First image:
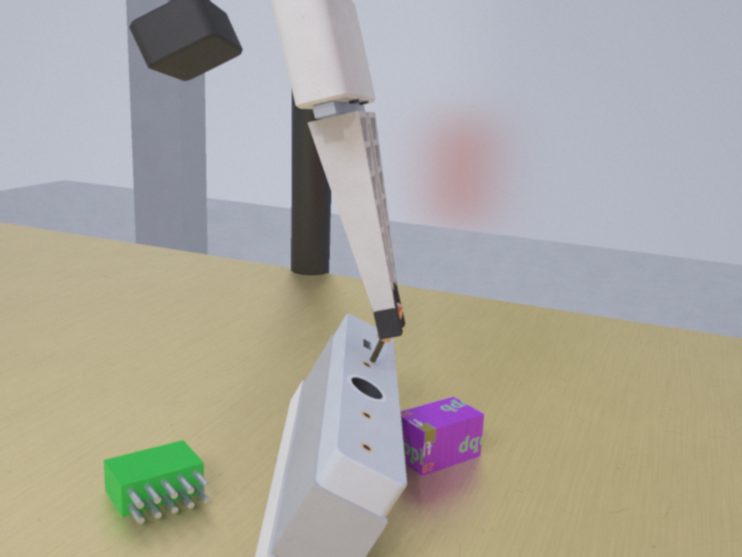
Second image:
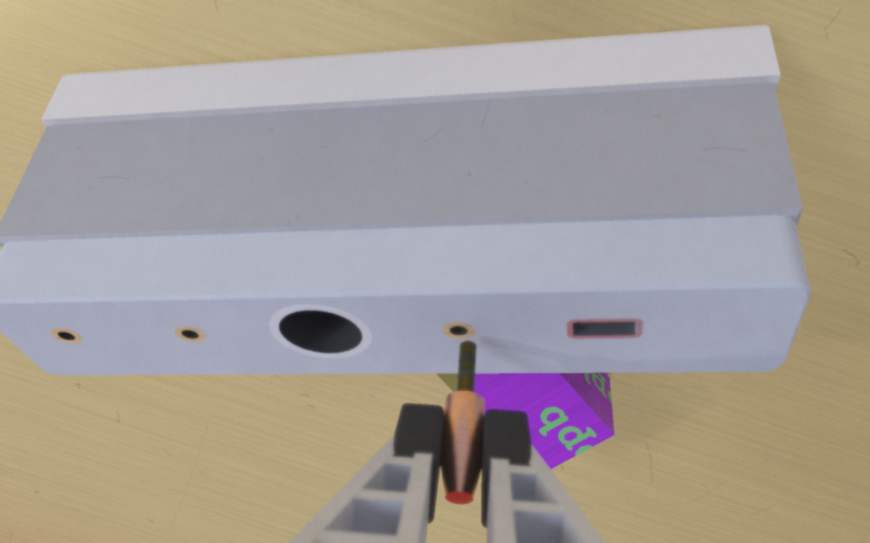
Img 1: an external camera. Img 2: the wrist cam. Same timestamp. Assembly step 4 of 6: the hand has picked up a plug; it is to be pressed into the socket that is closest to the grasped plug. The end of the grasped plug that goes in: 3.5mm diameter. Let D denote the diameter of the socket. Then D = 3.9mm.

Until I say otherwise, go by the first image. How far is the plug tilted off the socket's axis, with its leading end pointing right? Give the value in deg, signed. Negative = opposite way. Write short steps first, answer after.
Leading end at (372, 361)
30 mm back along its center line: (395, 312)
If it were straight, that would be at (400, 314)
The difference has a component of 5.6 px left
At about 1.94 px/mm, that's 5.6 / 1.94 = 2.9 mm
Its rear end leans asin(2.9 / 30) = 6° that way, so its leading end points right
Answer: 6
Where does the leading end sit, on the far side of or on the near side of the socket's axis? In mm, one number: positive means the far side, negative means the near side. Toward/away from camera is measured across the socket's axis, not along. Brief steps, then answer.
The first image: leading end at (372, 361), socket at (367, 364)
The second image: leading end at (468, 343), socket at (458, 330)
Let g be the gap along the axis, d the offset away from the first image's camera, and s the offset to the right in the first image
s ≈ 1.4 mm
In the first image it looks 2.8 mm out along the axis: 0.94 g + 0.33 d = 2.8
In the second image it looks 2.2 mm across the axis (right is positive): 1.0 d - 0.04 s = 2.2
Solving: g = 2.2 mm, d = 2.3 mm
Answer: 2.3
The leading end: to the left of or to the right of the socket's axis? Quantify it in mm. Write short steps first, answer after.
Leading end at (372, 361), socket at (367, 364)
Gap along the axis ≈ 2.1 mm
Pushed straight in, it lands at (370, 364)
Its miss has a component of 2.7 px right
Scale that way ≈ 1.91 px/mm
Offset = 2.7 / 1.91 = 1.4 mm
Answer: Right, 1.4 mm
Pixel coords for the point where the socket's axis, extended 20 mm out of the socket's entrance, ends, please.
(386, 333)
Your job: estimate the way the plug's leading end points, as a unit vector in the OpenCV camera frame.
[-0.41, 0.88, 0.23]
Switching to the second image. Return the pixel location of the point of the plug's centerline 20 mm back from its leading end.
(463, 428)
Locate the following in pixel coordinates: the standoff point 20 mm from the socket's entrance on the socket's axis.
(452, 419)
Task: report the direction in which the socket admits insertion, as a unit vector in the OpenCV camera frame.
[0.08, -0.81, 0.58]
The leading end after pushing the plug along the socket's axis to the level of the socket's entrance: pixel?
(468, 335)
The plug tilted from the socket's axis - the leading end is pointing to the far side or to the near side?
Far side
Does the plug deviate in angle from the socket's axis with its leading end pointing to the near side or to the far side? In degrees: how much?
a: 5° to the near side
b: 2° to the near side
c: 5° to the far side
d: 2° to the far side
c
